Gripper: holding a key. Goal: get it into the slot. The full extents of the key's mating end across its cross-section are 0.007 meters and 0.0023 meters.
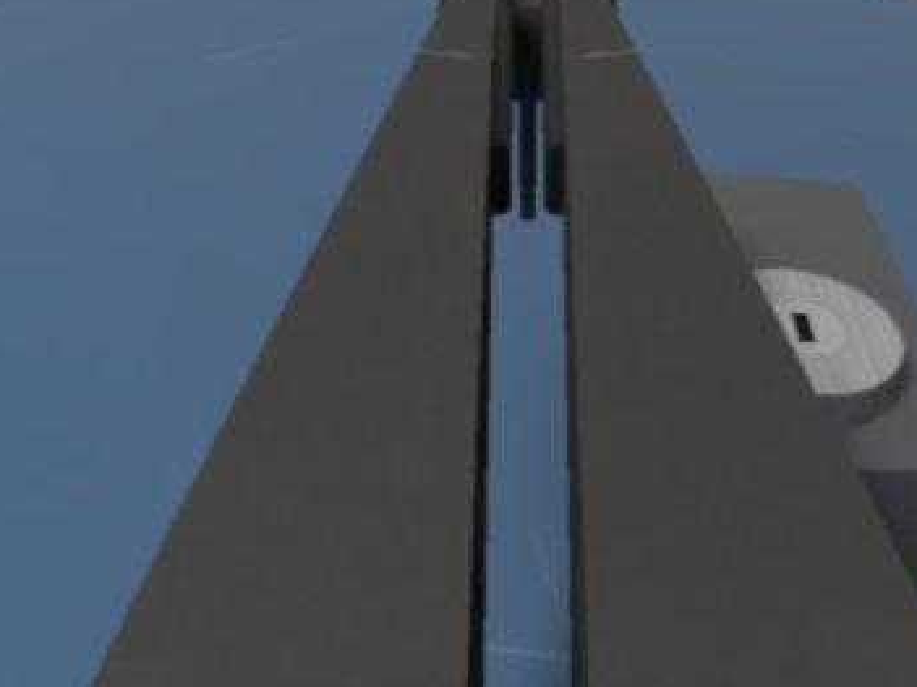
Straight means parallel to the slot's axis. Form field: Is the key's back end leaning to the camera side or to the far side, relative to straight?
The back end leans 17.6° to the camera side.
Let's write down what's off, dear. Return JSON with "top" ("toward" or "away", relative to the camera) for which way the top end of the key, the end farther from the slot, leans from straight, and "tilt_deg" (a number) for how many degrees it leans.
{"top": "toward", "tilt_deg": 17.6}
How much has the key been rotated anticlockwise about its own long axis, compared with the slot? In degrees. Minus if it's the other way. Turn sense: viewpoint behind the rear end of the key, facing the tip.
0.8
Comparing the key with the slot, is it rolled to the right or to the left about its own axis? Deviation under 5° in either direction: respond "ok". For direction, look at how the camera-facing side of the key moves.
ok
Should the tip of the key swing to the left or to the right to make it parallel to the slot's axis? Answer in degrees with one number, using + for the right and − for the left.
-2.5
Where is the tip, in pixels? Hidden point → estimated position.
(527, 215)
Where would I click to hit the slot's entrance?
(803, 327)
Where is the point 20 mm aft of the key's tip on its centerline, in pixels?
(527, 115)
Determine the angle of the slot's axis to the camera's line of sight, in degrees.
55.7
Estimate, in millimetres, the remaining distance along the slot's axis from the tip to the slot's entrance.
9.3 mm
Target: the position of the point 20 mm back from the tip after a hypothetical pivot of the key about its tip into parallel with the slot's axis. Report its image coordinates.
(544, 91)
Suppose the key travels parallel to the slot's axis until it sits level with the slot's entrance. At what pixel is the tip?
(520, 268)
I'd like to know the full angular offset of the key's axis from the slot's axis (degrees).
17.8
